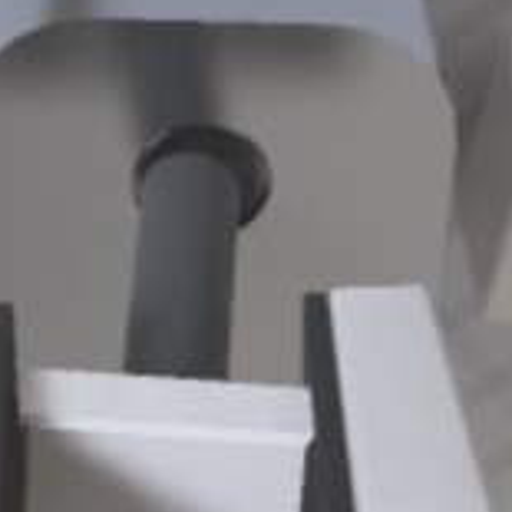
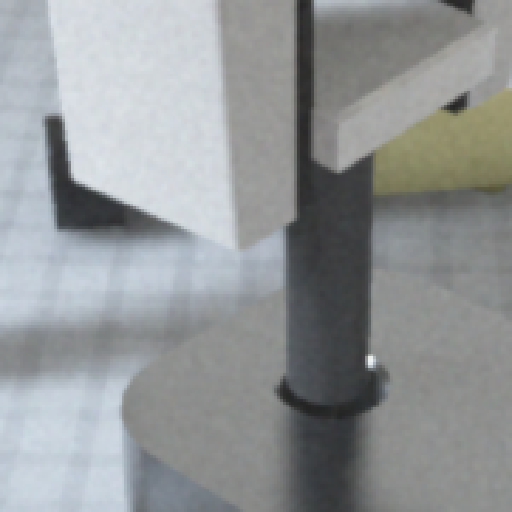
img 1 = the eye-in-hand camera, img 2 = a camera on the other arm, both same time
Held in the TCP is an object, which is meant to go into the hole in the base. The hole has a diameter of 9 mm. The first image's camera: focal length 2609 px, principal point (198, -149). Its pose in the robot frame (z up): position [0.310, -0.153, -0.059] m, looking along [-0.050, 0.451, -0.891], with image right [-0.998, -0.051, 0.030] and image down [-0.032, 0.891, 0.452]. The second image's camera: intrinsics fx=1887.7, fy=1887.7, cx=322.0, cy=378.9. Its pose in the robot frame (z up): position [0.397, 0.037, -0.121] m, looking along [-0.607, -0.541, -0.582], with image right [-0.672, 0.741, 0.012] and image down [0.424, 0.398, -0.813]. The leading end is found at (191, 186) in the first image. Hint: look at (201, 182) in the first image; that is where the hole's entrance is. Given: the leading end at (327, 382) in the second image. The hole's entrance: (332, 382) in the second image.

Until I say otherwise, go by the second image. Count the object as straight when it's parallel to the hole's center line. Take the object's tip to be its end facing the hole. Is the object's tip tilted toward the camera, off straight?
No.

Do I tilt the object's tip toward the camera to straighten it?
Yes.

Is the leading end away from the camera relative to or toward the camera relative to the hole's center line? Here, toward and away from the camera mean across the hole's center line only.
toward

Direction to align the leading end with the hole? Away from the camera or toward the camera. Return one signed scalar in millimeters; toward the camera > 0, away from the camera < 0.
-0.6

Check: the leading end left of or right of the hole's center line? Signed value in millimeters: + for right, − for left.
-0.4
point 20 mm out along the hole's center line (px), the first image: (211, 358)
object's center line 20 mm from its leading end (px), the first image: (174, 377)
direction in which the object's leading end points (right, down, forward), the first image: [0.05, -0.50, 0.86]
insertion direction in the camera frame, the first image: [-0.03, -0.45, 0.89]
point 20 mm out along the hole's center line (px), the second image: (335, 174)
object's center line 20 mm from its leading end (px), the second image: (328, 187)
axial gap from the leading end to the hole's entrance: 0.4 mm
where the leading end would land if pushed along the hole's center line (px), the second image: (327, 386)
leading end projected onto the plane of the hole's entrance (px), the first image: (191, 183)

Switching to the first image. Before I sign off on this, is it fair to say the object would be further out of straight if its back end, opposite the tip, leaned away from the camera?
Yes
